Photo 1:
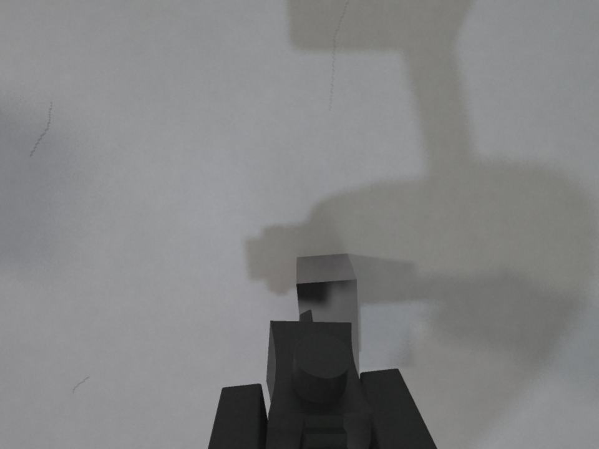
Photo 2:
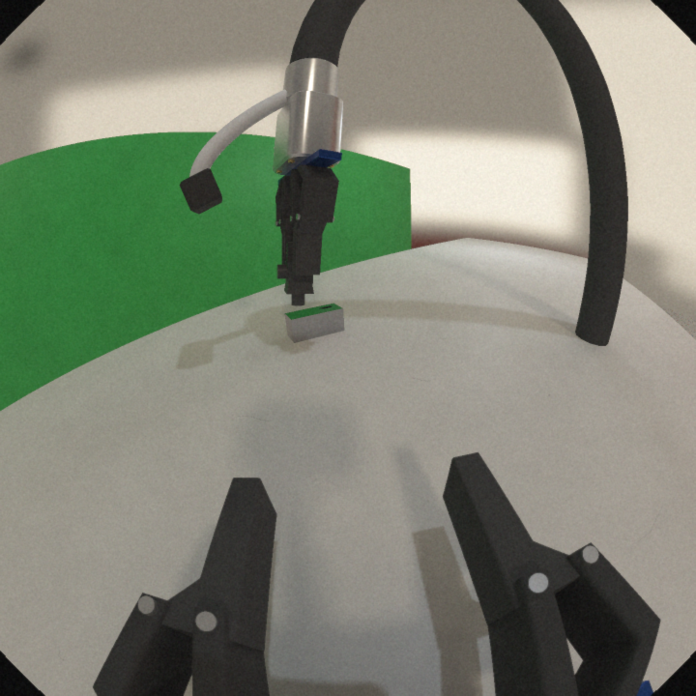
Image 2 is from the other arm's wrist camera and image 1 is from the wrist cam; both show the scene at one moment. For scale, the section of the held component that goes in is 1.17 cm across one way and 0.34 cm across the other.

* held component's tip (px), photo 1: [303, 323]
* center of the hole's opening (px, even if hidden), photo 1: [337, 373]
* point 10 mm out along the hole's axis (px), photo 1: [340, 395]
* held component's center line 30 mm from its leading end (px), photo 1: [314, 417]
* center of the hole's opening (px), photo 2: [326, 307]
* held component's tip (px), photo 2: [298, 305]
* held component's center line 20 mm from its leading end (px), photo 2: [298, 281]
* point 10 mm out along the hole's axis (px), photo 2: [325, 297]
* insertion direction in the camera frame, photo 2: [0.04, 0.89, 0.45]
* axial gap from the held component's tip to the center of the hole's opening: 10.5 mm
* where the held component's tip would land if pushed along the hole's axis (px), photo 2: [299, 317]
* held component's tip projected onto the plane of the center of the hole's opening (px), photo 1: [303, 305]
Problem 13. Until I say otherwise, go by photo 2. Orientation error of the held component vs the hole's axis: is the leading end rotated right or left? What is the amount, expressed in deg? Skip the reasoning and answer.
left, 6°
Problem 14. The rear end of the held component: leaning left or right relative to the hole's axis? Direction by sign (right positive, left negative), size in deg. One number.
6
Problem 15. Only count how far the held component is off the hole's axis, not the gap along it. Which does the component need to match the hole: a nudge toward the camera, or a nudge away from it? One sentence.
It needs a nudge away from the camera.
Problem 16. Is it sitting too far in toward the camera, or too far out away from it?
Too far in toward the camera
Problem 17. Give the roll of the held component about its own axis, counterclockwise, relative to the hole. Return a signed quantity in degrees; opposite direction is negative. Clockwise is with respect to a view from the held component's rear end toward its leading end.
-9
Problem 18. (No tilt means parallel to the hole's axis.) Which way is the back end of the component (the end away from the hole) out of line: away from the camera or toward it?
Away from the camera
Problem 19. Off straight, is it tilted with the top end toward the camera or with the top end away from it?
Top away
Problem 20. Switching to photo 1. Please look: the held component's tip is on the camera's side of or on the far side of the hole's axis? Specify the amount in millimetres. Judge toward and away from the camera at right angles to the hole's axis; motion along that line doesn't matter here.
camera's side, 29.2 mm
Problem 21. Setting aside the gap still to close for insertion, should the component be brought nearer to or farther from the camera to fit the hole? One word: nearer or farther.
farther
